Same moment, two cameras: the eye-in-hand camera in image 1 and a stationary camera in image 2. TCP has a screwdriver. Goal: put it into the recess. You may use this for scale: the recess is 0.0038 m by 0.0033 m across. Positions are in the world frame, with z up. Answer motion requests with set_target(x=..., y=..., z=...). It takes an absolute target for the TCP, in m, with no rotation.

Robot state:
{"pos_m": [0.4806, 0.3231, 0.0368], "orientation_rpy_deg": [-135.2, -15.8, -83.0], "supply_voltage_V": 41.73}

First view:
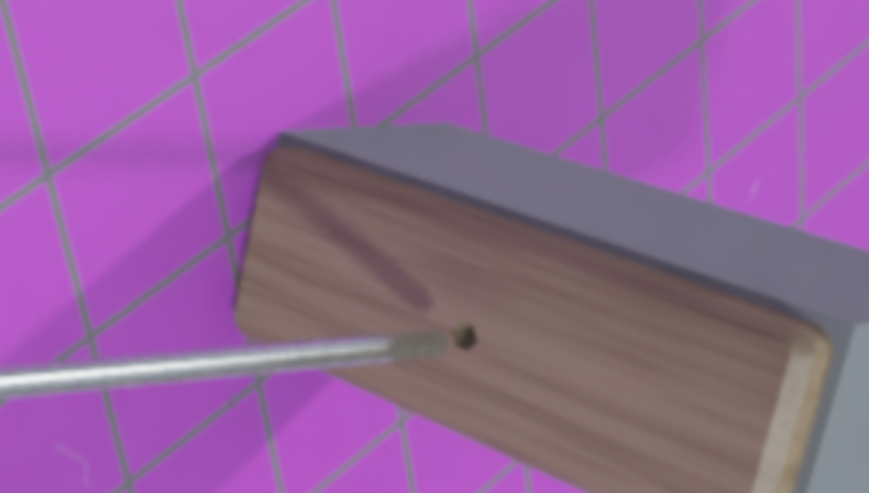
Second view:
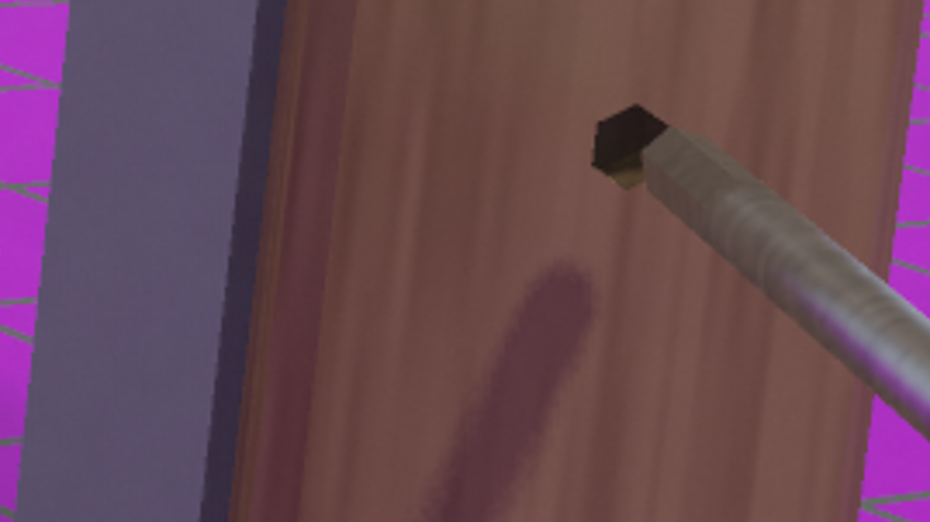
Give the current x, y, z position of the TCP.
[0.4806, 0.3231, 0.0368]
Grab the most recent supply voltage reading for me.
41.73 V
